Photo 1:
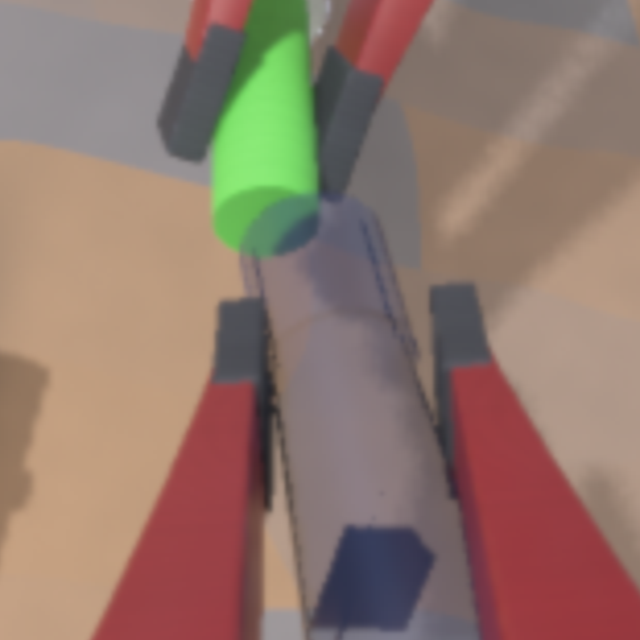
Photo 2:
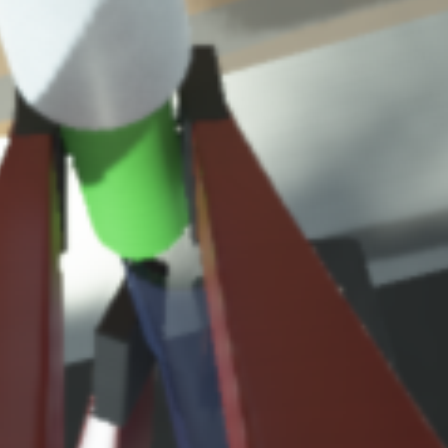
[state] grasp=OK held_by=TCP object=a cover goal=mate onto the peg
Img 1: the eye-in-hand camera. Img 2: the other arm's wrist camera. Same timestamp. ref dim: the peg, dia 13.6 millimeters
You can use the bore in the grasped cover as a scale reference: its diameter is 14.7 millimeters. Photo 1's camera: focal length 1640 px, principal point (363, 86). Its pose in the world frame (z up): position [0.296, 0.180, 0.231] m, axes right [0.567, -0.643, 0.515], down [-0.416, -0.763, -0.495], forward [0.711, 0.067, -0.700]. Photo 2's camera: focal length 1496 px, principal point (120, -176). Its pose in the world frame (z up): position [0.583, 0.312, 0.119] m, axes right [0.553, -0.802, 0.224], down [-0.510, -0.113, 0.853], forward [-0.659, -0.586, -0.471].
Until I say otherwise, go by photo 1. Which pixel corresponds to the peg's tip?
(266, 222)
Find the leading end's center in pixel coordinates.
(311, 247)
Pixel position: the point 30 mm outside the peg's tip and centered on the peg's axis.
(271, 419)
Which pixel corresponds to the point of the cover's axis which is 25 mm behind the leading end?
(346, 390)
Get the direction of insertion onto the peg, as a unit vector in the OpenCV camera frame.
[-0.06, -0.69, 0.72]
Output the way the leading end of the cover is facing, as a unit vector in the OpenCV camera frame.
[-0.18, -0.57, 0.80]
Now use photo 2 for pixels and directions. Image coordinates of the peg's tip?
(139, 209)
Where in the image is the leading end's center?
(183, 228)
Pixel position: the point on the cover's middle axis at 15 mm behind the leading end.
(199, 290)
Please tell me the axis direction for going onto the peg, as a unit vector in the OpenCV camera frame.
[-0.11, -0.63, -0.77]
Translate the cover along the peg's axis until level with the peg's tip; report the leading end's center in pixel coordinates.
(180, 215)
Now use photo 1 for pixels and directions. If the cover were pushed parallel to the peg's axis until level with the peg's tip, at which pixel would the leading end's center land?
(310, 223)
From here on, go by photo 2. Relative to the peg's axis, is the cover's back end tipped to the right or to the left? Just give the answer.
right
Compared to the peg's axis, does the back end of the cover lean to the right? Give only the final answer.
yes
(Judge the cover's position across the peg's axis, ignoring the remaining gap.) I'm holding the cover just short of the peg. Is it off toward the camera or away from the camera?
It's off toward the camera.
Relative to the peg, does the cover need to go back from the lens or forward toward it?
Back from the lens, 2.2 mm.
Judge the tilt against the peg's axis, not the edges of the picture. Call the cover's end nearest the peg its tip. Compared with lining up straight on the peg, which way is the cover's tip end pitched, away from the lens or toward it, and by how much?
Away from the lens, 11°
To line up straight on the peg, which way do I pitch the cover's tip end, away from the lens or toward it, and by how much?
Toward the lens, 11°
